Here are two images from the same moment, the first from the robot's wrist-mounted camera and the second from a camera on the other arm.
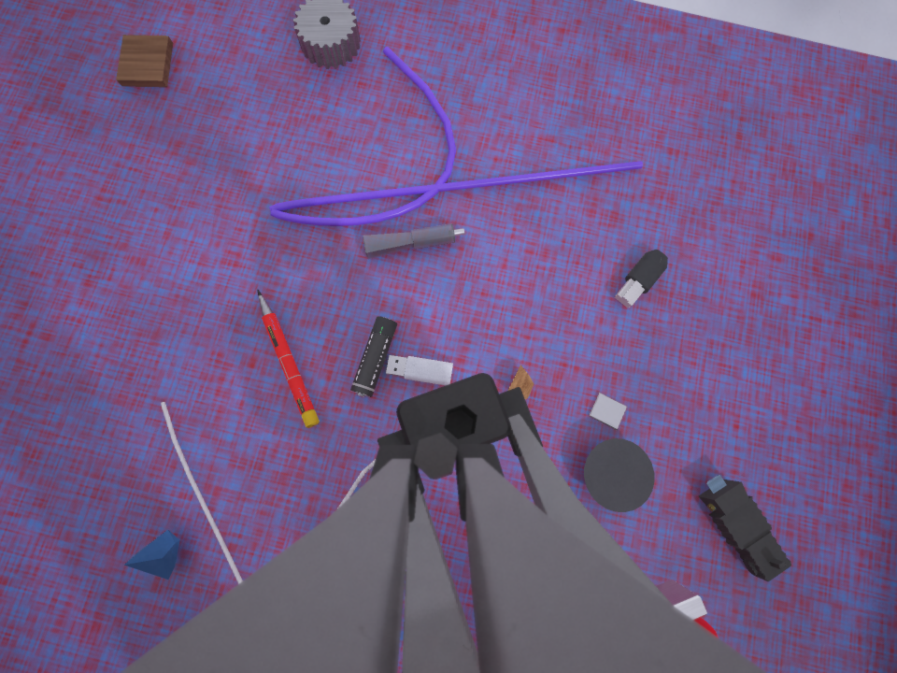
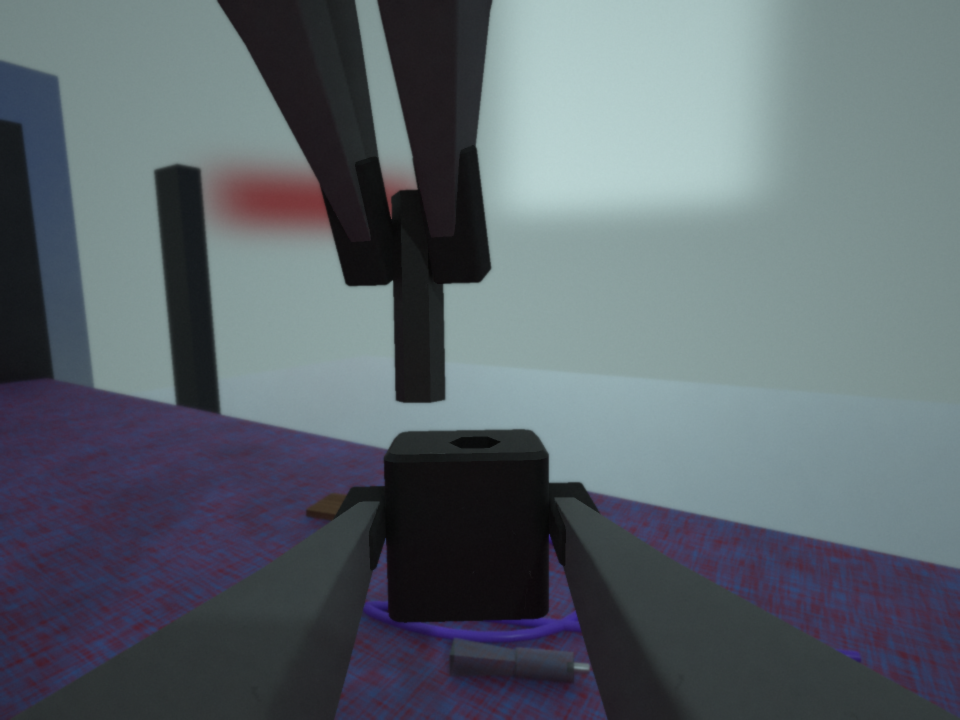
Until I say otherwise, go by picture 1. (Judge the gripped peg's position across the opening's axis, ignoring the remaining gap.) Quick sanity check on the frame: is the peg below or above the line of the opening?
Below

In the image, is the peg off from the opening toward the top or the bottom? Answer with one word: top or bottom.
bottom

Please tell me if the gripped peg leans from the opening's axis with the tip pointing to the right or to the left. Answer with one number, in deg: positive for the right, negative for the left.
+1

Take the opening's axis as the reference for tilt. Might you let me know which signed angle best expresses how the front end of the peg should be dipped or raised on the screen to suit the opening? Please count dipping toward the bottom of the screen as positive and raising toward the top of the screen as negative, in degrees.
-3°

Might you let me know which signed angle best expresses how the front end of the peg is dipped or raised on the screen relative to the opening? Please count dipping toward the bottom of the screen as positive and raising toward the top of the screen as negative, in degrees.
+3°
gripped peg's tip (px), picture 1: x=439, y=462
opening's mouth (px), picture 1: x=460, y=421
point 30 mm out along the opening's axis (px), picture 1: x=466, y=414
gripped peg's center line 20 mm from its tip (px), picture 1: x=437, y=459
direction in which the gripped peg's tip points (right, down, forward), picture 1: [0.01, 0.29, 0.96]
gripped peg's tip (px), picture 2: x=420, y=400
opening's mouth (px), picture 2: x=475, y=442
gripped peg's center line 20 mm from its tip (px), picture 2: x=418, y=294
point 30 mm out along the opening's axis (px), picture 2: x=473, y=298
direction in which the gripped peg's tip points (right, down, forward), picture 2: [0.02, 1.00, 0.03]
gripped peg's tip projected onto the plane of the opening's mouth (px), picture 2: x=421, y=455
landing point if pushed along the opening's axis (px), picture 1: x=439, y=461

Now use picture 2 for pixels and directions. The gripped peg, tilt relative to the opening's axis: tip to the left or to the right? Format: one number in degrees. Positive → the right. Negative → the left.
0
